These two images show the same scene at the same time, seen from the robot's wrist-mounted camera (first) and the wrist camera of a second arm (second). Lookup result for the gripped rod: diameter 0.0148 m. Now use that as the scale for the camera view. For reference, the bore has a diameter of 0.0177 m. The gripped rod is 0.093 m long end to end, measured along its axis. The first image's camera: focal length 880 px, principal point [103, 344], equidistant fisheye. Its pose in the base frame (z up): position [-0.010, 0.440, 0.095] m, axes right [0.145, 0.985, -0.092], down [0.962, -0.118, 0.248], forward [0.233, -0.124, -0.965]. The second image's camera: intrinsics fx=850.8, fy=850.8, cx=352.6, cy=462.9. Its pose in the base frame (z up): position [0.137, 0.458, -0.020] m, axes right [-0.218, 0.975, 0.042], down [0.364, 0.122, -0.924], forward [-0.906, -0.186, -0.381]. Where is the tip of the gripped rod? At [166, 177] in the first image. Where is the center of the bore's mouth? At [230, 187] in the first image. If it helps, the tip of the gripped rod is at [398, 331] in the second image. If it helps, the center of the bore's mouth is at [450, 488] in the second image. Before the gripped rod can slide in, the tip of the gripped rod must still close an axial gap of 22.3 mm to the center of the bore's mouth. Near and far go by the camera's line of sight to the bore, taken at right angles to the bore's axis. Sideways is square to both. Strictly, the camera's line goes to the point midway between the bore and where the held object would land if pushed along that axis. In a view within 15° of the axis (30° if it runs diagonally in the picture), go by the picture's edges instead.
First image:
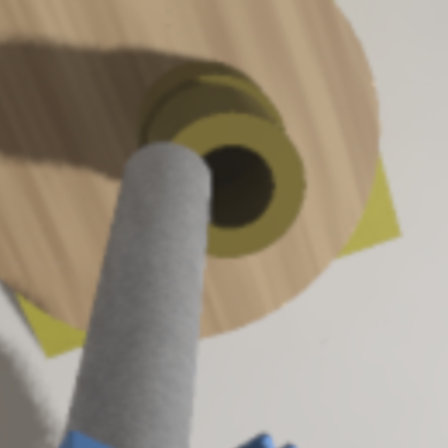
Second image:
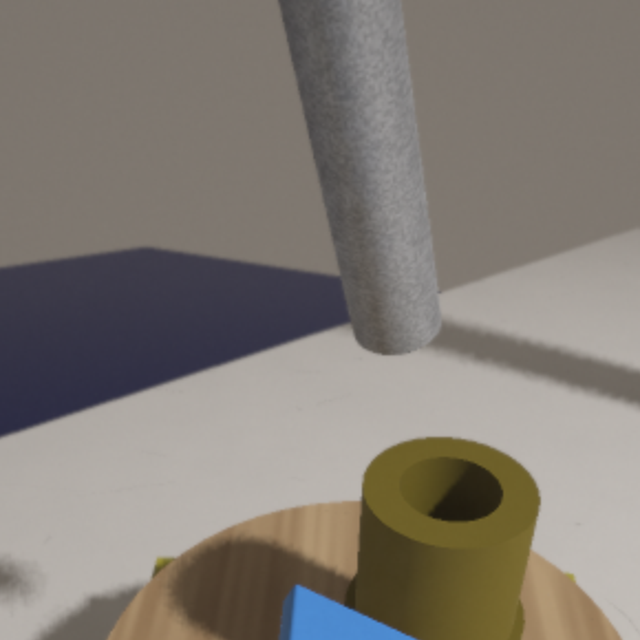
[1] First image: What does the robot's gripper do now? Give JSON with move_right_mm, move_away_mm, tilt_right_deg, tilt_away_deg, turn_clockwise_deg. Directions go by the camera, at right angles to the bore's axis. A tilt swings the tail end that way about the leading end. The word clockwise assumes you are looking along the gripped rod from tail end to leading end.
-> {"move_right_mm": 10.5, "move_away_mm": 13.2, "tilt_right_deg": 12, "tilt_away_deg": -11, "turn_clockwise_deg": 0}
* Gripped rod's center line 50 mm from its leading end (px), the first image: [135, 385]
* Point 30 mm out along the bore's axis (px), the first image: [255, 243]
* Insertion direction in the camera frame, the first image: [0.00, -0.47, 0.88]
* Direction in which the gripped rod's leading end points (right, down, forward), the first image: [0.13, -0.66, 0.73]
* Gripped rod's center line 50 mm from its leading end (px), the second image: [342, 18]
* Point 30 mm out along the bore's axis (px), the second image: [472, 331]
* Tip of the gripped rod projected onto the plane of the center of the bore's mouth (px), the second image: [389, 440]
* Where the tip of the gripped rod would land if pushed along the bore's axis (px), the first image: [158, 143]
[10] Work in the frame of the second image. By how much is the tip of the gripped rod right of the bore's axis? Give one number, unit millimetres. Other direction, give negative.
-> -12
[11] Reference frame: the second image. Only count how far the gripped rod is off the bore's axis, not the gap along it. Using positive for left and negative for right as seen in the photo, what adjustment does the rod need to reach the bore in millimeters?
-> -12 mm
